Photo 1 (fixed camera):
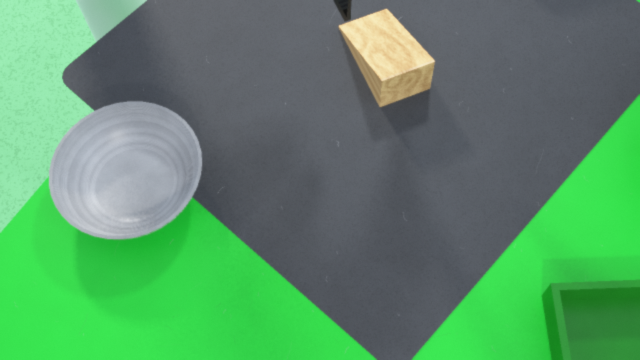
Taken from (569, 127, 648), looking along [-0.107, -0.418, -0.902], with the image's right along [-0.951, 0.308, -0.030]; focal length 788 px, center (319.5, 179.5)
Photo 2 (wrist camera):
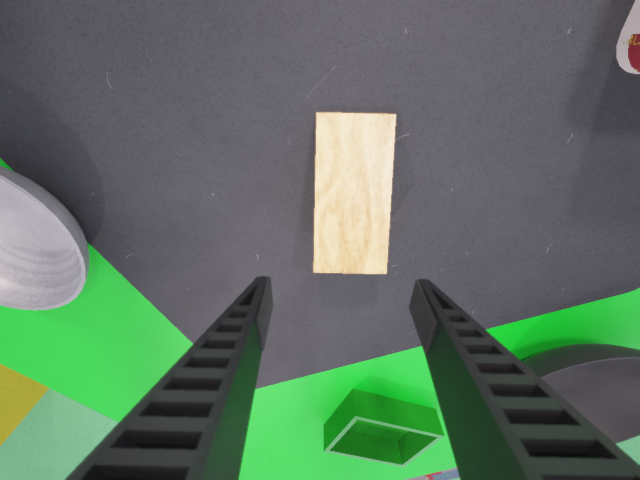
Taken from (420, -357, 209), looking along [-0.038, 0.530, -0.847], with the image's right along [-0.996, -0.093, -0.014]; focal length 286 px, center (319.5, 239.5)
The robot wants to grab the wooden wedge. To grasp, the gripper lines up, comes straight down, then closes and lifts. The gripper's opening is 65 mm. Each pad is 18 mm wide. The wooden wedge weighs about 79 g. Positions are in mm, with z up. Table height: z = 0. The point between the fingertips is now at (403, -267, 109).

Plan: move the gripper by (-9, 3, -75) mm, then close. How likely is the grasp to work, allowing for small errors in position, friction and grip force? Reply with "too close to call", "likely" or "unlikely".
too close to call

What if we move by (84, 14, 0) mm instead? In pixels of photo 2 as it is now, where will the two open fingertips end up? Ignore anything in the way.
(97, 298) and (232, 301)

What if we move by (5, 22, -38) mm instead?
(272, 275) and (378, 277)

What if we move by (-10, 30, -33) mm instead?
(296, 291) and (401, 293)

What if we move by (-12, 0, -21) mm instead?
(301, 266) and (424, 268)
